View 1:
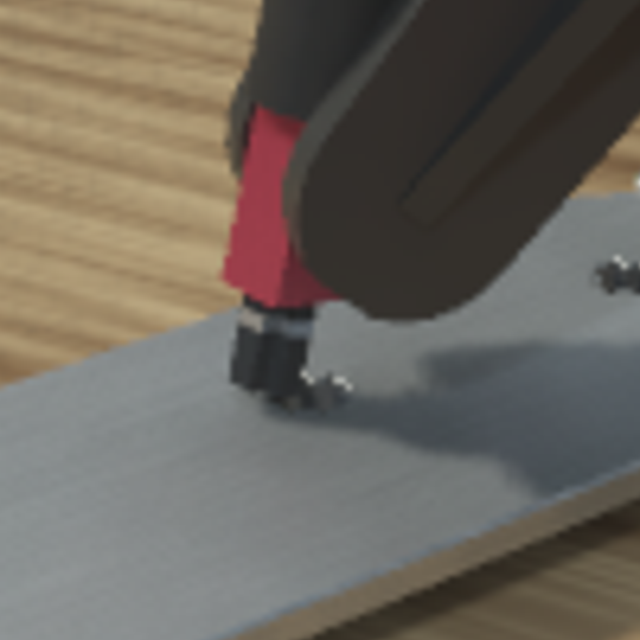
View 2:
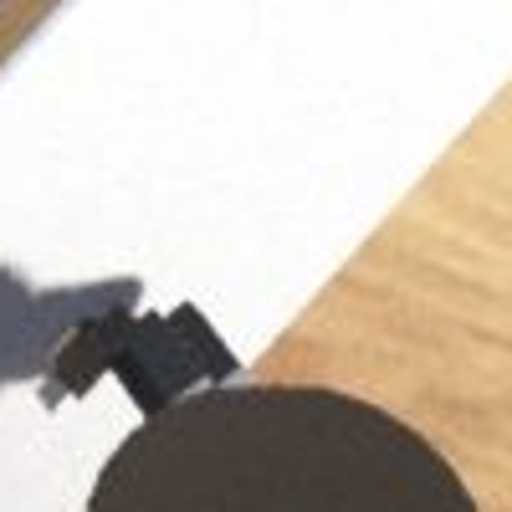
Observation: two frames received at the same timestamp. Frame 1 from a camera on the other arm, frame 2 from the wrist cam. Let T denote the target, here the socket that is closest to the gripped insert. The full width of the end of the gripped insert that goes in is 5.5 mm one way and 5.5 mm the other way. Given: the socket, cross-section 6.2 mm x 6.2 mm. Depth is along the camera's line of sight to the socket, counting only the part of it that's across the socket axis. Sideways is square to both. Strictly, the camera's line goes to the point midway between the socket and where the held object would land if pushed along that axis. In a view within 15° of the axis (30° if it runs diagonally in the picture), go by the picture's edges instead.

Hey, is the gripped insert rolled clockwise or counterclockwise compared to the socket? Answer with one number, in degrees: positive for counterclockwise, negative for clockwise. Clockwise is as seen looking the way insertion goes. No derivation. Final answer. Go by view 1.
7
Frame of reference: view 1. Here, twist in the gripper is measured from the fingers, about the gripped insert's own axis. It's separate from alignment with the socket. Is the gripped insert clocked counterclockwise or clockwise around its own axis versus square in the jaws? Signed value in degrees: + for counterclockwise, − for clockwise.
28
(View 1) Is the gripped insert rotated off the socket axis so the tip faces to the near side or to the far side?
near side
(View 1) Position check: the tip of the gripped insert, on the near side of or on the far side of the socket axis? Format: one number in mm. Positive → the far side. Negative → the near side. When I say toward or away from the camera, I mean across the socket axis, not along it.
-0.7
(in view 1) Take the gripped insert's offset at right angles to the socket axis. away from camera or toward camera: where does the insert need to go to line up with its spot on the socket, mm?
away from camera, 0.7 mm
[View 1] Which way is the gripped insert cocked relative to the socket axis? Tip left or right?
left
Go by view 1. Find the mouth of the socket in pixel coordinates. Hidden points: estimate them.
(311,393)
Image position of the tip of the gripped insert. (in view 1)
(263,384)
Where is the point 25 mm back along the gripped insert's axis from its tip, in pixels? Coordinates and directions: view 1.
(327,72)
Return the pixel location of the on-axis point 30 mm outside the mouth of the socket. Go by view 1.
(301,27)
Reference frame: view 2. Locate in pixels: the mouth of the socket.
(84,358)
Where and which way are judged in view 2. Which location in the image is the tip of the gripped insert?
(153,336)
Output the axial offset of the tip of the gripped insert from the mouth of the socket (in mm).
1.3 mm
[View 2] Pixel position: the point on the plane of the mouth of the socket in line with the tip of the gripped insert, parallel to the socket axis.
(135,322)
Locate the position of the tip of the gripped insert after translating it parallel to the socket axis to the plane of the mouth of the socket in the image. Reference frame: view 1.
(264,399)
